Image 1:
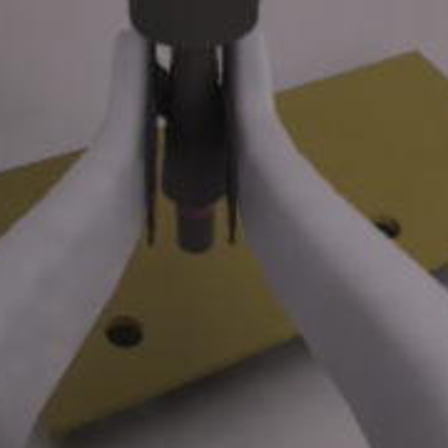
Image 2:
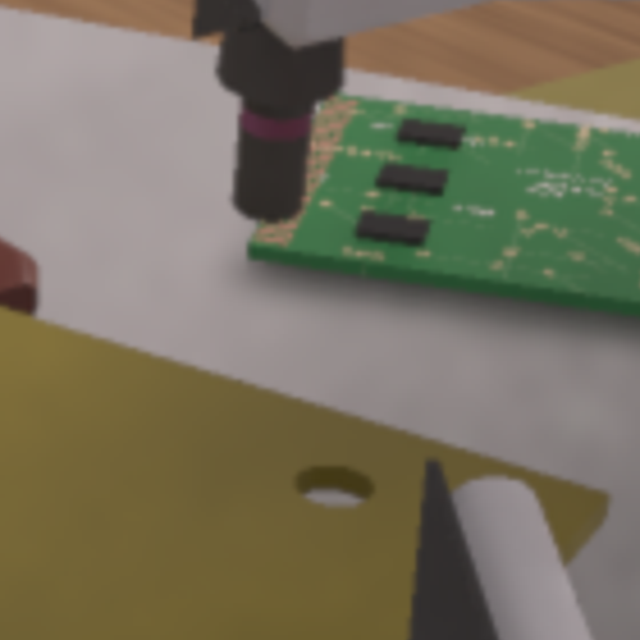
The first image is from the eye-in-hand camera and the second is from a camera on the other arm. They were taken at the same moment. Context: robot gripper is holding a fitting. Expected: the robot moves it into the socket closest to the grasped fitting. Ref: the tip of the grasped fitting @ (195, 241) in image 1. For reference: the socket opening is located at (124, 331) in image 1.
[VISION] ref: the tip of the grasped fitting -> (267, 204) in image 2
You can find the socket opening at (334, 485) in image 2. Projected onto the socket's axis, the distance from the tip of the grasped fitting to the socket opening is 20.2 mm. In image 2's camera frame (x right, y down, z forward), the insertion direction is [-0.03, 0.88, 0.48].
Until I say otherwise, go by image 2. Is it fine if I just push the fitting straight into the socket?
No. Swing the fitting's top 9° away from the camera, pivoting on its tip. Move the fitting 6.9 mm right and 5.4 mm towards the camera. Then guide it straight in.
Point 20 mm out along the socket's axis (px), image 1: (134, 250)
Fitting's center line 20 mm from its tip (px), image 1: (194, 129)
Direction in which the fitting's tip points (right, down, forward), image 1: [0.00, 0.86, 0.50]
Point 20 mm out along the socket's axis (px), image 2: (359, 244)
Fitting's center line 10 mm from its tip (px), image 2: (279, 86)
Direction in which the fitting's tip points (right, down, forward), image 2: [-0.03, 0.80, 0.60]
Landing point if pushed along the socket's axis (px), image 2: (247, 442)
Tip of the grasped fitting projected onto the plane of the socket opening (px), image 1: (179, 323)
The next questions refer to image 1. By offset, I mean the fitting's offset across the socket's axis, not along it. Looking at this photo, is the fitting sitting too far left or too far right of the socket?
It's sitting too far right.
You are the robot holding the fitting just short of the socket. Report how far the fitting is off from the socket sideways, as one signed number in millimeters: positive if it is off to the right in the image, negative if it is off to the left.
+8.2 mm
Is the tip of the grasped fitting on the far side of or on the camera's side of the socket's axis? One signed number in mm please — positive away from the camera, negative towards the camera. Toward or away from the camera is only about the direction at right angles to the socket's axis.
3.3
